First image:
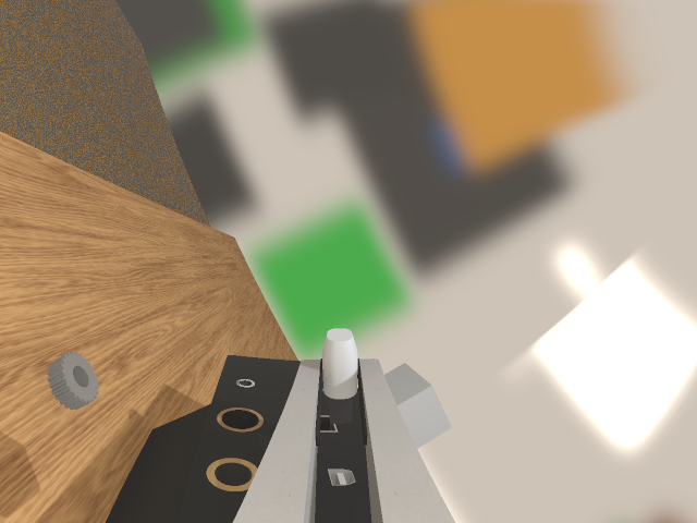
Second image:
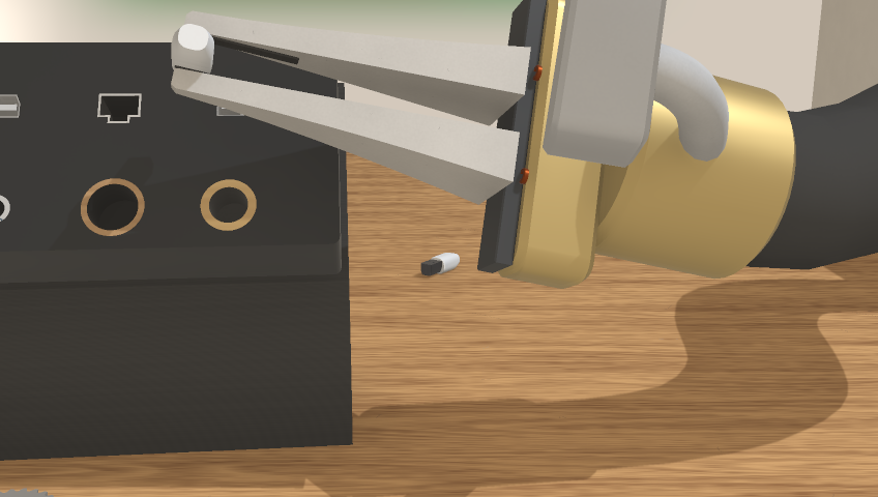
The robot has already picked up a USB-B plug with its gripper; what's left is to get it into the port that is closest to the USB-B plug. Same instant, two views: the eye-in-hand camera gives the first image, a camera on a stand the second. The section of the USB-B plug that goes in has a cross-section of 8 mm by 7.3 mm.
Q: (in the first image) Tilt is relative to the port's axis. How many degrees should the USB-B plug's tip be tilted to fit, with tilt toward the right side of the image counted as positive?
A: -6°
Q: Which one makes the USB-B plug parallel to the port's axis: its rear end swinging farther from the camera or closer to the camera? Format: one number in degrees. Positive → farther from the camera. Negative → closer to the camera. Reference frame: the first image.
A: 13
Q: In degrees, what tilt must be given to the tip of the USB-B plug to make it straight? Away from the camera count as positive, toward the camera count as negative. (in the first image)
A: -13°
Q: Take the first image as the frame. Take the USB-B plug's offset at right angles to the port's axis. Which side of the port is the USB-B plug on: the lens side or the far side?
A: the far side
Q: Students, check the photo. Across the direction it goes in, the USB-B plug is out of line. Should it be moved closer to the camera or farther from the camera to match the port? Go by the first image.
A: Closer
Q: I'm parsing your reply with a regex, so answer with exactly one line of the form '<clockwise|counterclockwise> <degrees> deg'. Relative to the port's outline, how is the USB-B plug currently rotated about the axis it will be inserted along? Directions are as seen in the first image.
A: clockwise 10 deg
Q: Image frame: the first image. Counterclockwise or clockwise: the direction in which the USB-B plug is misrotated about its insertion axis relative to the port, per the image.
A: clockwise
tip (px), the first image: (340, 416)
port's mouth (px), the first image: (341, 476)
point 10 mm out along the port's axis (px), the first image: (345, 454)
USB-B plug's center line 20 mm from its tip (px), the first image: (340, 368)
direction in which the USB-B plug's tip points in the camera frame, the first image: [0.00, 0.96, 0.27]
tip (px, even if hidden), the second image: (191, 76)
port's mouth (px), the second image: (230, 104)
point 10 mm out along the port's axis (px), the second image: (226, 89)
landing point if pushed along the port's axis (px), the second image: (202, 106)
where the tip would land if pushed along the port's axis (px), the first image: (334, 460)
